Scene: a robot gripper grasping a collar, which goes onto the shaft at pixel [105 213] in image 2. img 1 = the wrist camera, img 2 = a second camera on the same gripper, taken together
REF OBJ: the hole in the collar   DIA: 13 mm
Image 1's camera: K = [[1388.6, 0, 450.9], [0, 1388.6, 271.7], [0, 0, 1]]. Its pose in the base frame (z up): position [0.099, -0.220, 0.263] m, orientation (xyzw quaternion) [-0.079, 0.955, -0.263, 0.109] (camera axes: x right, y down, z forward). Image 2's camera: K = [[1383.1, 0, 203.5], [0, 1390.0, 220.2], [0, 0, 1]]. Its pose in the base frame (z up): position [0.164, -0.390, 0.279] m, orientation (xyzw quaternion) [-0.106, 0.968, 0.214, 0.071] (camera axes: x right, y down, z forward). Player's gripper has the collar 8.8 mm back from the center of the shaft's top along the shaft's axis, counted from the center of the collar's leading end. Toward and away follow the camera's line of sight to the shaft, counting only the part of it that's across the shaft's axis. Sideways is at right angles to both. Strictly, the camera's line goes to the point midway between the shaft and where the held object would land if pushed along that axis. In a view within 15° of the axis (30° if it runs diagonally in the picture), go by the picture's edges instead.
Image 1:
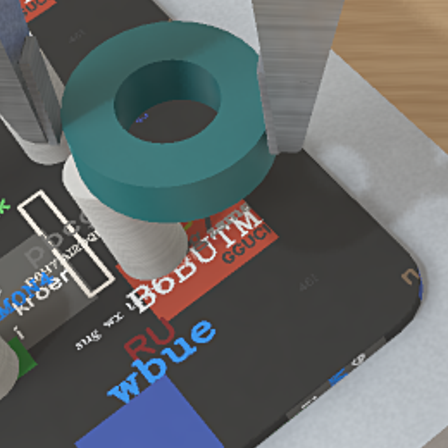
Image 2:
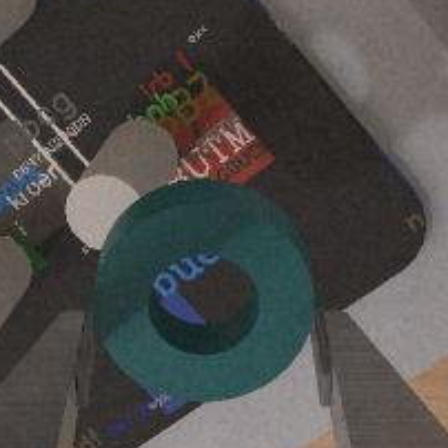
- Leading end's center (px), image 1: [177, 139]
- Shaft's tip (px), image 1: [100, 166]
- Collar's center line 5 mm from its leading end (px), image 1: [171, 115]
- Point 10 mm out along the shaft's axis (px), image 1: [70, 121]
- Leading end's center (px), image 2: [203, 276]
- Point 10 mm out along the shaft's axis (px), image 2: [85, 246]
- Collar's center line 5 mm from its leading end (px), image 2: [203, 294]
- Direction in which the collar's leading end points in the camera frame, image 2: [0.00, -0.40, 0.92]
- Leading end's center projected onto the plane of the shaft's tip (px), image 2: [216, 246]
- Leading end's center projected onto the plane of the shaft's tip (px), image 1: [199, 179]
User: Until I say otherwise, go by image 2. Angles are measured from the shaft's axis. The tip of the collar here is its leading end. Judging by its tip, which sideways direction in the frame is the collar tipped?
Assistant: Left
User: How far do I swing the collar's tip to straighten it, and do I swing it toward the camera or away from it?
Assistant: 5°, toward the camera
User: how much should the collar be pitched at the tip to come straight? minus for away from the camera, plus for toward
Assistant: +5°
